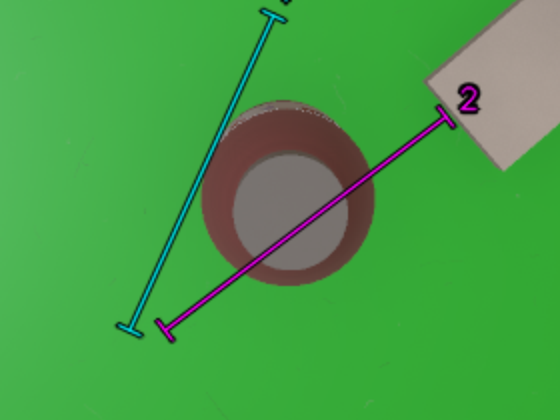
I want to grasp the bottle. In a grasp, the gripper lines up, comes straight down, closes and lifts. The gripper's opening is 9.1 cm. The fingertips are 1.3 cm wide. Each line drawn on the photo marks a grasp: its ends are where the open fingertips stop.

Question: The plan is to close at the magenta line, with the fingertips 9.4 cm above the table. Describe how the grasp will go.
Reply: It's held firmly, and lifts cleanly.
